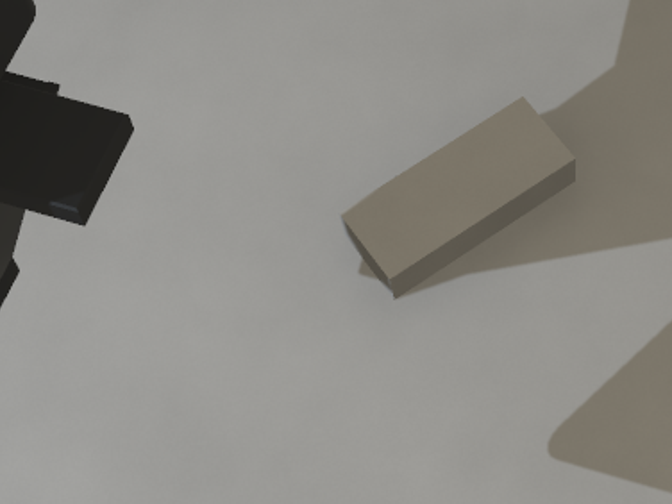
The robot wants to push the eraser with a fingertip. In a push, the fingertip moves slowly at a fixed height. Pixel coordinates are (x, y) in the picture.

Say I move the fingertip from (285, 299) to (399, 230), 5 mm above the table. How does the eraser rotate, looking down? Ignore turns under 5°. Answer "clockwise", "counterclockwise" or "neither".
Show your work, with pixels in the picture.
In the picture, it goes mostly right.
The center of mass is at (459, 196).
The push's line passes through the center of mass.
Pushing right, through the center of mass, slides it with almost no turn.
Answer: neither
